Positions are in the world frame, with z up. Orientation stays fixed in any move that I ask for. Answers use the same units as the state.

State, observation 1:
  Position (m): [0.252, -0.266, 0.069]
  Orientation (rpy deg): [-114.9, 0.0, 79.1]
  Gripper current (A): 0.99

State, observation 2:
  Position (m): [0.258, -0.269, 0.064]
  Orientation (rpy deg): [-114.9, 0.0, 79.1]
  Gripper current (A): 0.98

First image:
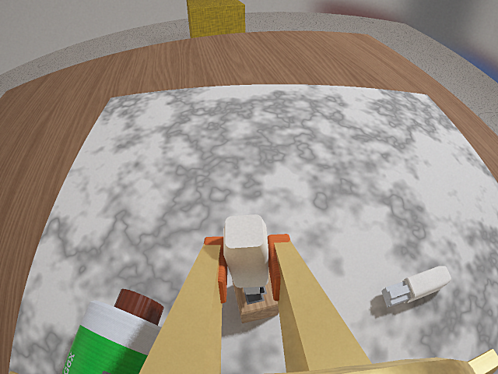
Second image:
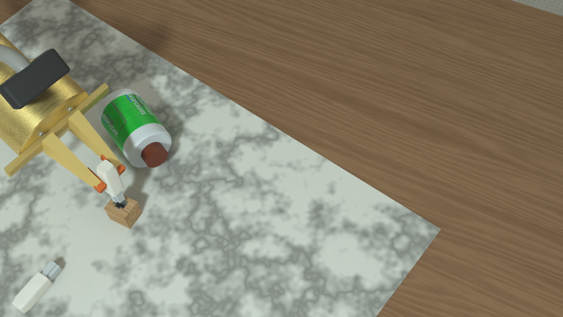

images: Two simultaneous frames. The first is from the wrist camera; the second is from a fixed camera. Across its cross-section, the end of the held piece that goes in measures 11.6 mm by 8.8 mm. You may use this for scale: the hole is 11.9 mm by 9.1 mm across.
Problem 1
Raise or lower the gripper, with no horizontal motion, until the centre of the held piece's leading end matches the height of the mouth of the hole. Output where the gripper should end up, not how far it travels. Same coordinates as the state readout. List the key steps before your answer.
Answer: Now at [0.258, -0.269, 0.064]
Move by [0.000, 0.000, -0.009]
x: 0.258 + 0.000 = 0.258
y: -0.269 + 0.000 = -0.269
z: 0.064 - 0.009 = 0.055
=> [0.258, -0.269, 0.055]

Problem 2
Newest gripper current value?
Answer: 0.98 A
